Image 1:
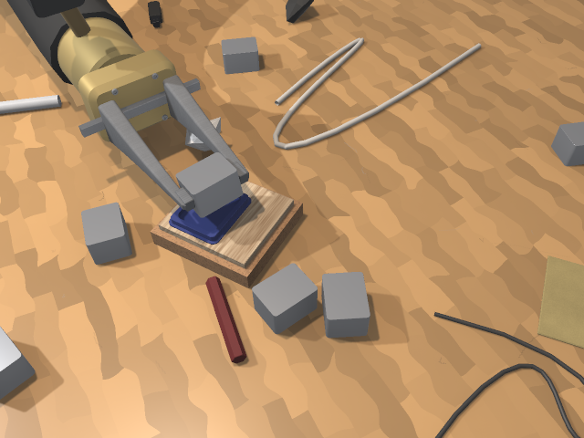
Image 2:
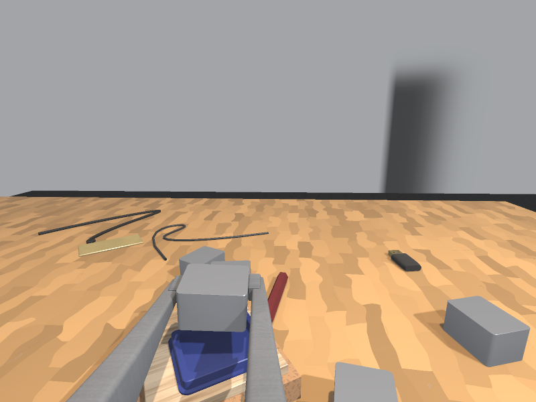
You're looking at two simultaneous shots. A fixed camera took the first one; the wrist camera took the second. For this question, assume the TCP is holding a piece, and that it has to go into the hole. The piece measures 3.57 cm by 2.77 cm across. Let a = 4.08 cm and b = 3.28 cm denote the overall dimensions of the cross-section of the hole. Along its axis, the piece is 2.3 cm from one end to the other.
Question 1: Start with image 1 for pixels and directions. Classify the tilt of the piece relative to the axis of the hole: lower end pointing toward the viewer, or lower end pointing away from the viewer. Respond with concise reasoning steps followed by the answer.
If it were straight, the piece would be seen about 44° from end-on
It's seen about 47° from end-on
Its rear end leans 47 - 44 = 3° away from the viewer, so its lower end points toward the viewer
So: Toward
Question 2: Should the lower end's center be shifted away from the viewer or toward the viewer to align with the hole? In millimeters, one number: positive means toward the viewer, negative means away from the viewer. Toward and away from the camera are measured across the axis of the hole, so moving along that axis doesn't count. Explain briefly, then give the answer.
Image 1: lower end at [213, 196], hole at [209, 206]
Image 2: lower end at [215, 312], hole at [219, 339]
Let g be the gap along the axis, d the offset away from image 1's camera, and s the offset to the right in image 1
s ≈ 4.1 mm
In image 1 it looks 6.8 mm out along the axis: 0.69 g + 0.73 d - 0.01 s = 6.8
In image 2 it looks 14.1 mm out along the axis: 0.77 g - 0.54 d + 0.34 s = 14.1
Solving: g = 13.9 mm, d = -3.7 mm
So: -3.7
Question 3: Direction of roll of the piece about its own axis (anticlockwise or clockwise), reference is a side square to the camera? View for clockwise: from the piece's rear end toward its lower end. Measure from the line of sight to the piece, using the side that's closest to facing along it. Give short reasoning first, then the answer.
Across its lower end, its midline runs from [192, 208] to [234, 184]
Square to the camera, that would run from [189, 203] to [237, 188]
So it's rolled about 18° anticlockwise
So: Anticlockwise
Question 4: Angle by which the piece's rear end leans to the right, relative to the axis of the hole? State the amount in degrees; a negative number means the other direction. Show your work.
Lower end at [213, 196]
20 mm back along its center line: [207, 175]
If it were straight, that would be at [209, 176]
The difference has a component of 2.8 px to the left
At about 1.46 px/mm, that's 2.8 / 1.46 = 1.9 mm
Its rear end leans asin(1.9 / 20) = 5° that way, so its lower end points to the right
So: -5
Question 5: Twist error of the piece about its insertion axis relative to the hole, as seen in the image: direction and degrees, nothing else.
clockwise 25°
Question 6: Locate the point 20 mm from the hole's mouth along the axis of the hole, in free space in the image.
[206, 187]
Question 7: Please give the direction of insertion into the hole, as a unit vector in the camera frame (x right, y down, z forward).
[0.02, 0.66, 0.75]
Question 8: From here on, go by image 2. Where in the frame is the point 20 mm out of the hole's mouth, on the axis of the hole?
[217, 308]
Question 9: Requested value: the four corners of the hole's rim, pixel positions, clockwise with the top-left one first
[177, 333], [242, 313], [264, 346], [188, 375]
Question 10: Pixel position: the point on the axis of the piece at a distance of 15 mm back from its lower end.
[215, 290]
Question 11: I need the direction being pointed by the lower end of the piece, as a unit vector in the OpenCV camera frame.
[-0.06, 0.94, 0.33]
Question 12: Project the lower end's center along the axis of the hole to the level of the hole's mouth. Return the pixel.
[216, 333]
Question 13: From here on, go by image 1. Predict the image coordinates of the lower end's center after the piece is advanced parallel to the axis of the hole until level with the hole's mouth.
[216, 209]
